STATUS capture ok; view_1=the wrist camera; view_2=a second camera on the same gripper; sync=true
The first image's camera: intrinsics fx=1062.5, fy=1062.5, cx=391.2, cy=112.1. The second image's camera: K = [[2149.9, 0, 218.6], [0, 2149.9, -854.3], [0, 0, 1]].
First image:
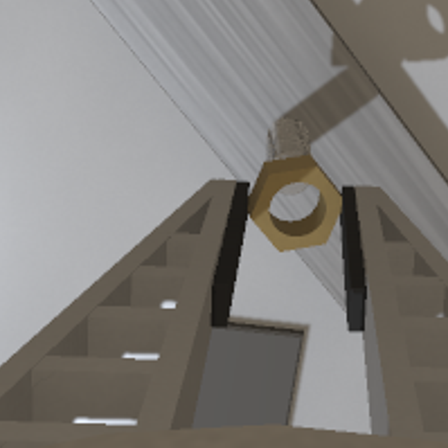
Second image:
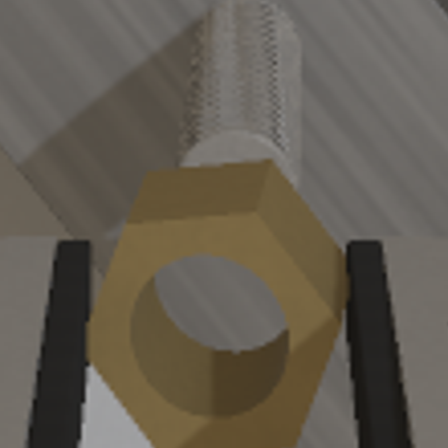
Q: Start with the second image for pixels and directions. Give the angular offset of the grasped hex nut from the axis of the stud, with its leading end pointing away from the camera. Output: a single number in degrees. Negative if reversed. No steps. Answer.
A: -1
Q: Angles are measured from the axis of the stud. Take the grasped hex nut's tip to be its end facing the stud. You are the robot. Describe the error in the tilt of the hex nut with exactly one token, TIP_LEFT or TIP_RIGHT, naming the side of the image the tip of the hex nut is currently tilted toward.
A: TIP_RIGHT
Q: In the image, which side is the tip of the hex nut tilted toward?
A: Right
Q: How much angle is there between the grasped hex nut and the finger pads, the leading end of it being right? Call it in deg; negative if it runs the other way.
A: 9
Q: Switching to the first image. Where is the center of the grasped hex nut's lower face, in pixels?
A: (292, 195)
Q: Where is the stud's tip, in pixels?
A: (290, 173)
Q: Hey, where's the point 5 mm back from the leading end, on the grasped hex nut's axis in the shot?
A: (296, 205)
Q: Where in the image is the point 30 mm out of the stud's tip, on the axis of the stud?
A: (295, 239)
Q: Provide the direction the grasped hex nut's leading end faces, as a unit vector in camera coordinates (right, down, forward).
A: [-0.22, -0.26, 0.94]
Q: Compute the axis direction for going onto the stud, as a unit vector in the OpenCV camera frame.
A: [-0.12, -0.26, 0.96]
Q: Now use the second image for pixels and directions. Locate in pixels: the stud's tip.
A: (235, 192)
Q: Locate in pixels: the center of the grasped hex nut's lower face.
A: (228, 274)
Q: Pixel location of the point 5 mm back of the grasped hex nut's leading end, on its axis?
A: (214, 319)
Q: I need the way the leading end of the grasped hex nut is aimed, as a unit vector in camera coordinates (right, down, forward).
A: [0.16, 0.02, 0.99]
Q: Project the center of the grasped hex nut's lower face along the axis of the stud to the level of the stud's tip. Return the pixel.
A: (235, 190)
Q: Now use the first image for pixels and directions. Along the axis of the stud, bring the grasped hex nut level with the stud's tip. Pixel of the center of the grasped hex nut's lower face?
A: (290, 174)
